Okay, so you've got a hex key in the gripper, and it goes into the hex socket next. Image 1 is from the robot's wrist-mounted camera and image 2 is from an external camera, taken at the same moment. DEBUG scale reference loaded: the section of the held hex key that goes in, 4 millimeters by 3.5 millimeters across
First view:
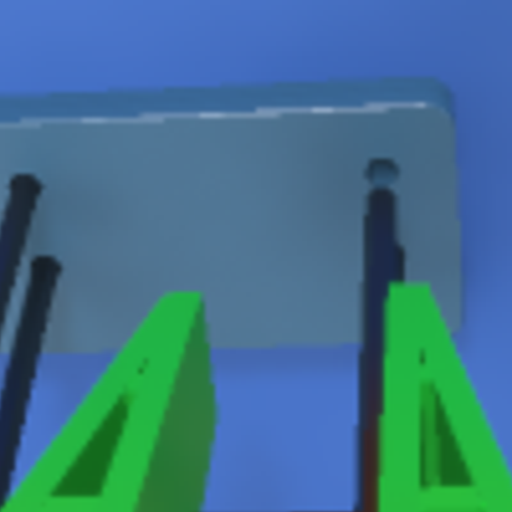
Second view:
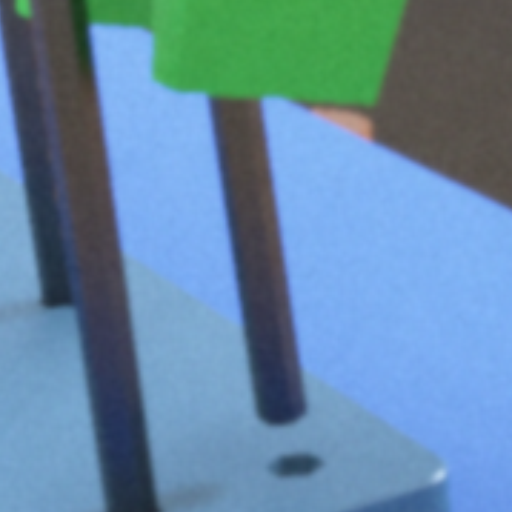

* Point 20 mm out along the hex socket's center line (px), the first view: (382, 278)
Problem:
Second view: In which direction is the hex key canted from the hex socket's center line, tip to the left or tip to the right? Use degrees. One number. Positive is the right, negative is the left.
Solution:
+2
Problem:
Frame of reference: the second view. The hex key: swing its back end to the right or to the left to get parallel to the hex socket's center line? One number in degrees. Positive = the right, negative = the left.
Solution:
+2
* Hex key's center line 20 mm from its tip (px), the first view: (378, 309)
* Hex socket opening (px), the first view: (382, 172)
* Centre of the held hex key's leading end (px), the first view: (381, 196)
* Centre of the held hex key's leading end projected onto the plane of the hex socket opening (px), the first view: (381, 176)
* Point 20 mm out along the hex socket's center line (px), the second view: (267, 224)
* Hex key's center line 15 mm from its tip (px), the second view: (255, 236)
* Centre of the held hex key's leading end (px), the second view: (282, 418)
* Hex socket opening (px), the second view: (295, 465)
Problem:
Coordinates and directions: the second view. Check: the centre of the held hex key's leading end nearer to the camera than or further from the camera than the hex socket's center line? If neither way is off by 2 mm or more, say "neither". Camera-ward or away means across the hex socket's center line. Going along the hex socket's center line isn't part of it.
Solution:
neither
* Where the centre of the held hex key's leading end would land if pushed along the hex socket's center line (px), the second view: (288, 466)
